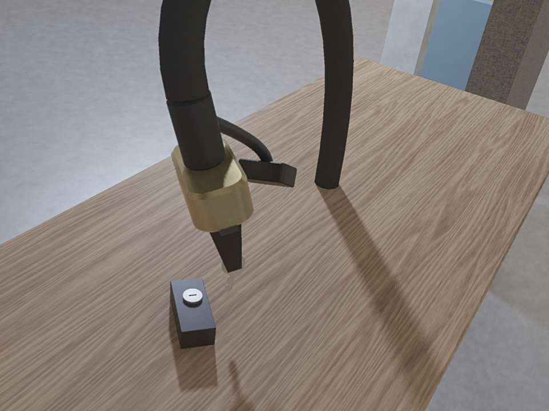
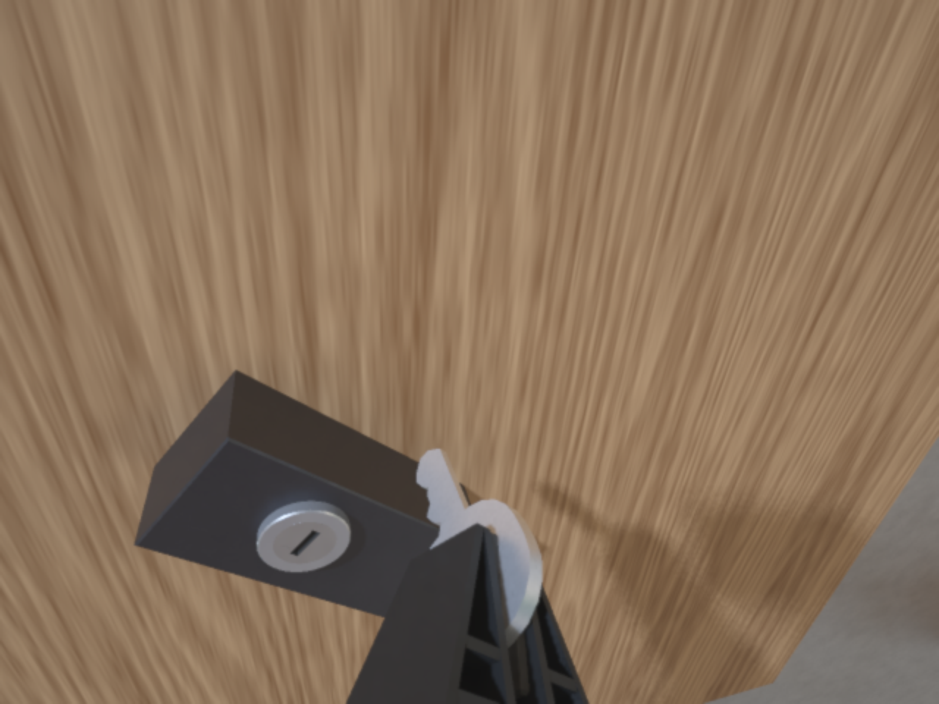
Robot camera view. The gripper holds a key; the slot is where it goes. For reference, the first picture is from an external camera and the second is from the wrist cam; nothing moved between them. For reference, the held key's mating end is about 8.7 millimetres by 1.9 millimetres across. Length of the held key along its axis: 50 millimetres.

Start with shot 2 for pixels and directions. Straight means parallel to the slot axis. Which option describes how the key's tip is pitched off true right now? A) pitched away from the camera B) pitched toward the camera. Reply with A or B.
A
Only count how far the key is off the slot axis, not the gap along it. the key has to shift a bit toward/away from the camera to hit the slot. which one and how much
away, 24.7 mm
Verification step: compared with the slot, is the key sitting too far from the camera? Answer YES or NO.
NO
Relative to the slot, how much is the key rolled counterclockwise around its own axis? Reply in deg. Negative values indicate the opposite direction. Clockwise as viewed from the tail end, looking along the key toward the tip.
0
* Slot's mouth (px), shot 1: (192, 295)
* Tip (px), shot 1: (227, 291)
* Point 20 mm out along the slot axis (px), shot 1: (193, 281)
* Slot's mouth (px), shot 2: (305, 543)
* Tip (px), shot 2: (427, 456)
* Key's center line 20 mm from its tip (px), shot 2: (448, 515)
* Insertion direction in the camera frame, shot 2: [-0.27, -0.53, 0.80]
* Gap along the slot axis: 4.3 mm
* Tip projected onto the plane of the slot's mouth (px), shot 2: (423, 443)
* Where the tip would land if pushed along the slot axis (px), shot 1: (227, 293)
